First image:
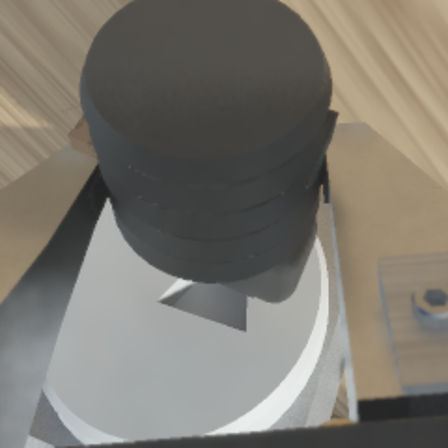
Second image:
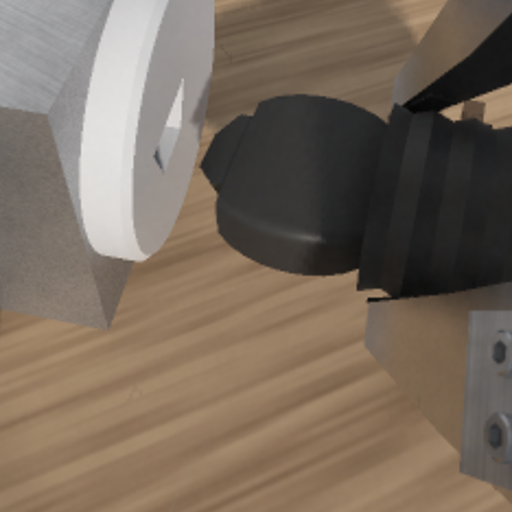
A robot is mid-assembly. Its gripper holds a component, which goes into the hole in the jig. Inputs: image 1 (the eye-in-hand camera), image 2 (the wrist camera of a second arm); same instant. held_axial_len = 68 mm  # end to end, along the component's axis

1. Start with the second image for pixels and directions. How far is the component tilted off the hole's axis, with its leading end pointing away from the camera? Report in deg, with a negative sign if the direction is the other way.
7

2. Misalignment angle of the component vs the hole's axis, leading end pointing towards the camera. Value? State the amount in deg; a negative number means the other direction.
-7

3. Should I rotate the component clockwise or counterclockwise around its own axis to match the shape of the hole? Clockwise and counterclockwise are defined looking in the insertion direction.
counterclockwise

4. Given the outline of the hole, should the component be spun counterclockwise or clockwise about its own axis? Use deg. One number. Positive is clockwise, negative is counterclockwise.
-2

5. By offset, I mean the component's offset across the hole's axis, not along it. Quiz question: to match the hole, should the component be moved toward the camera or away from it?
Away from it

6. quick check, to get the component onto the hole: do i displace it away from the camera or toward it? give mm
away from the camera, 0.7 mm

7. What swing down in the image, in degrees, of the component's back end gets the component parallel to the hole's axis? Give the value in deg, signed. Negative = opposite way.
-2

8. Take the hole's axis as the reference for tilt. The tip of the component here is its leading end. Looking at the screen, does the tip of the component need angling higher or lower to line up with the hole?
Lower
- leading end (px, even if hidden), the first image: [224, 268]
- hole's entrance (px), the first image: [211, 291]
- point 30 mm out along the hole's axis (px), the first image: [193, 209]
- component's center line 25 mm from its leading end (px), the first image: [219, 209]
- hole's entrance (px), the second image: [171, 133]
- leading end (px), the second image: [207, 157]
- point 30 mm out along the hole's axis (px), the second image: [317, 158]
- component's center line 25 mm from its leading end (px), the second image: [330, 184]
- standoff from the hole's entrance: 8.4 mm
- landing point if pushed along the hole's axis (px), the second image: [167, 150]
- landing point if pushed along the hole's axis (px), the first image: [228, 289]

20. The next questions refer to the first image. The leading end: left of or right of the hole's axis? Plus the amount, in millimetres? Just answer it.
3.5 mm right
